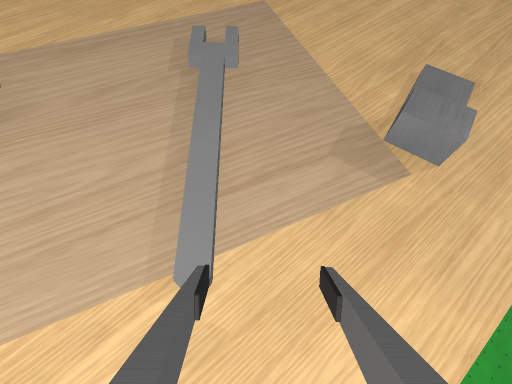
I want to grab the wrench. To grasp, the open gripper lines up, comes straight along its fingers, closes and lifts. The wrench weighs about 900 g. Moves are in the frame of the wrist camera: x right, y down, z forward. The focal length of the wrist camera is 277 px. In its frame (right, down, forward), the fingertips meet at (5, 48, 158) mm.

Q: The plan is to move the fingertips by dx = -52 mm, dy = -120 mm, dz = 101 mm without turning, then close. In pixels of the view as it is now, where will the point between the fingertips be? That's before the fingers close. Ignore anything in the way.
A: (205, 115)

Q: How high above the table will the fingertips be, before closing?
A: 10 mm

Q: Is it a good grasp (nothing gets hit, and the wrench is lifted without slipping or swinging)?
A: Yes

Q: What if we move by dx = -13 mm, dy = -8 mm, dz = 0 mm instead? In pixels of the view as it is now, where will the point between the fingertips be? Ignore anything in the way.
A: (241, 261)

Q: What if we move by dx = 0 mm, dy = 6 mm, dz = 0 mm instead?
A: (264, 286)
